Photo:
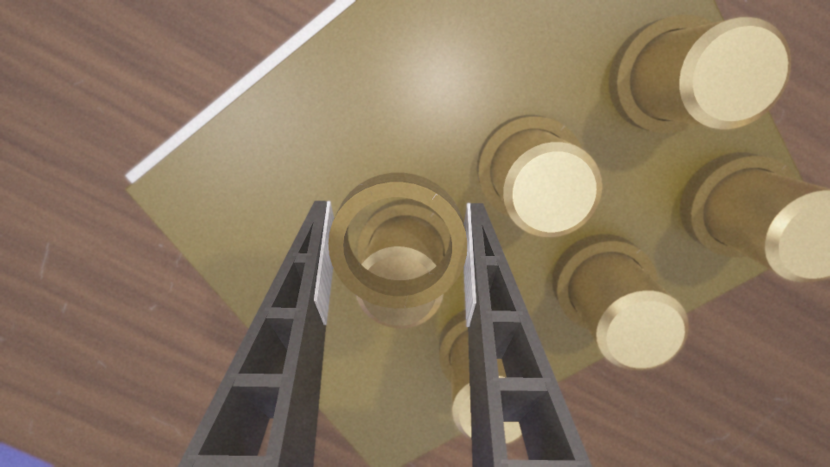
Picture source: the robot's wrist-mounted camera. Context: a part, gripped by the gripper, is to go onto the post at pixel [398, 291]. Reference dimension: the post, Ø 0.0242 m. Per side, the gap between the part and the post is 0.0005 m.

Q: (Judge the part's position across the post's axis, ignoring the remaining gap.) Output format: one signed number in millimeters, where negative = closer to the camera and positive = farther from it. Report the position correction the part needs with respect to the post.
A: 17.0
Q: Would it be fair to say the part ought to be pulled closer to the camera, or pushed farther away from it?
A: pushed
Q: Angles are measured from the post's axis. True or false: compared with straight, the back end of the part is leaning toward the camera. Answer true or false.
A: false
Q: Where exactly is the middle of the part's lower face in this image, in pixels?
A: (399, 235)
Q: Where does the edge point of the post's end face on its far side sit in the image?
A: (390, 324)
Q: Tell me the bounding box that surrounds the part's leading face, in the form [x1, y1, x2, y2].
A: [333, 172, 464, 292]
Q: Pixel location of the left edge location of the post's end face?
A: (361, 283)
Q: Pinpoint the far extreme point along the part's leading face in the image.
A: (386, 290)
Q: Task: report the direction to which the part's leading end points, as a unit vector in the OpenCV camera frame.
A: [0.01, -0.39, 0.92]
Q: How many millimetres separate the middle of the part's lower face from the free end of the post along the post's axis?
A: 4.4 mm
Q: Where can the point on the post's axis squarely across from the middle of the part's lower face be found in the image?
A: (397, 299)
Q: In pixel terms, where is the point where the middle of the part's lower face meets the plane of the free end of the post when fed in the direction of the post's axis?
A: (400, 230)
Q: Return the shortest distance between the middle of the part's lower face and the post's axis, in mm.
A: 17.3
